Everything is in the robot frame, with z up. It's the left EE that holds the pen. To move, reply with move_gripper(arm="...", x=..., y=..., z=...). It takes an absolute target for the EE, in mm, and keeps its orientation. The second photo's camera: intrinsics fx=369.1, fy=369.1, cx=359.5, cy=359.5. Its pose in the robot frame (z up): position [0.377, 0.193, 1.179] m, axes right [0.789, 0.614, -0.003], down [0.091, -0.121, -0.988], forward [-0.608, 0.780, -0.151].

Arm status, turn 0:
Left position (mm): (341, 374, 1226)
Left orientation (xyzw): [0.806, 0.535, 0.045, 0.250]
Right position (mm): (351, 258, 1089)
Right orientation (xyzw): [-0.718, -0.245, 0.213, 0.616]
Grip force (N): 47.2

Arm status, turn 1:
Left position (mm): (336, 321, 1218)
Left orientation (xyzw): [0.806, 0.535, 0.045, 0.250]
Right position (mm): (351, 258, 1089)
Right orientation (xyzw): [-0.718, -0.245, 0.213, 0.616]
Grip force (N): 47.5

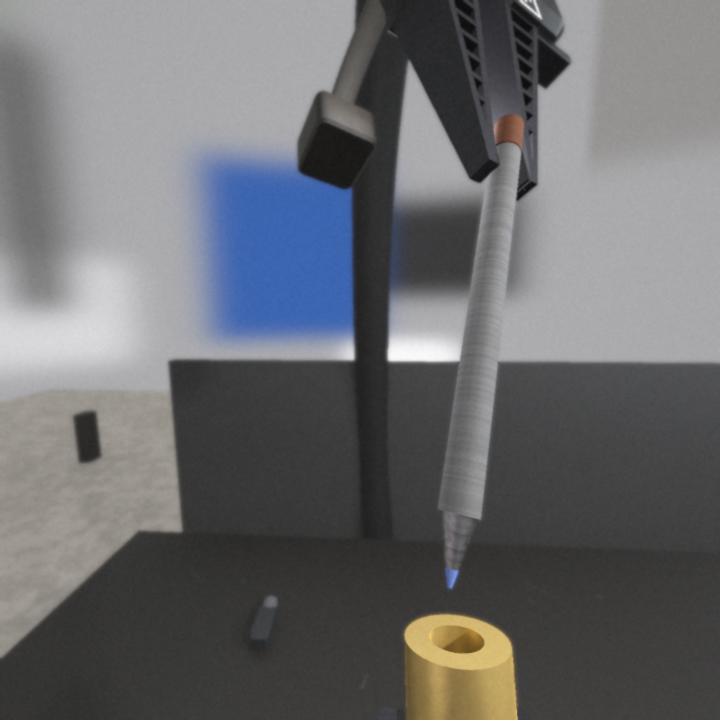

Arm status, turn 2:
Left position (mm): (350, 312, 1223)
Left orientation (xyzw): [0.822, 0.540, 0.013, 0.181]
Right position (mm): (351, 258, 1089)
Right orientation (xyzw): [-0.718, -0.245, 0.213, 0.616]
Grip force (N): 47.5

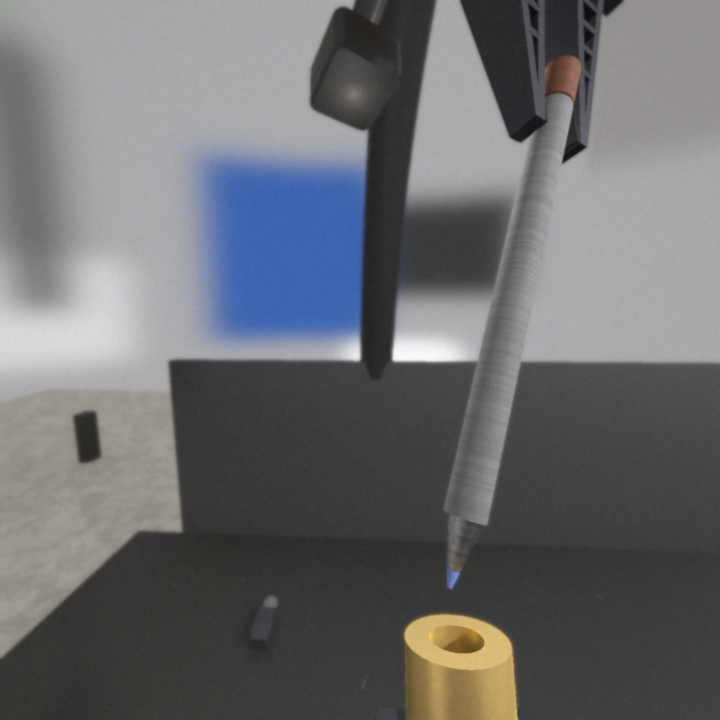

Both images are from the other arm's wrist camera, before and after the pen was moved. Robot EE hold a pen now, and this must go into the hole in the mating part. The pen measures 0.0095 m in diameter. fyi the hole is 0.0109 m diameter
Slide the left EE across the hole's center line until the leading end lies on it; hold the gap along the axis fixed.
move_gripper(arm="left", x=351, y=311, z=1223)
